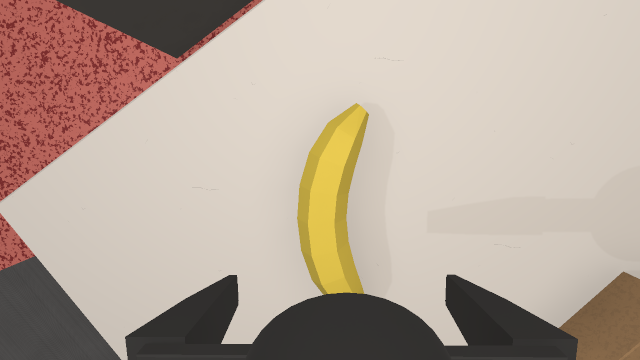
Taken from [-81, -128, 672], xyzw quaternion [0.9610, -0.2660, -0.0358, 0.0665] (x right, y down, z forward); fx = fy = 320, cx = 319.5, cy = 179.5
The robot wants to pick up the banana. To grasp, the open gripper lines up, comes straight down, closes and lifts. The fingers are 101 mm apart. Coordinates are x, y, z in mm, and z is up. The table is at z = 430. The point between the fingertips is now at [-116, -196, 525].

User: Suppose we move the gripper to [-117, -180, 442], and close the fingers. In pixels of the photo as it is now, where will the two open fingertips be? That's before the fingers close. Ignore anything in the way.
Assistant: [257, 218] and [393, 217]

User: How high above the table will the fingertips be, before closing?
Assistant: 12 mm

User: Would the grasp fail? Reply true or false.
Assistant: false

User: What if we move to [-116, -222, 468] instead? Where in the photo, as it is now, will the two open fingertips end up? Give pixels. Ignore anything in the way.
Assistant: [283, 280] and [434, 280]

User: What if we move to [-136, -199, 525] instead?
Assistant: [209, 313] and [412, 314]

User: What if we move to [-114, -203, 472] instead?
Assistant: [269, 258] and [424, 258]

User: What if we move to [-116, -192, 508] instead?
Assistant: [243, 268] and [431, 268]
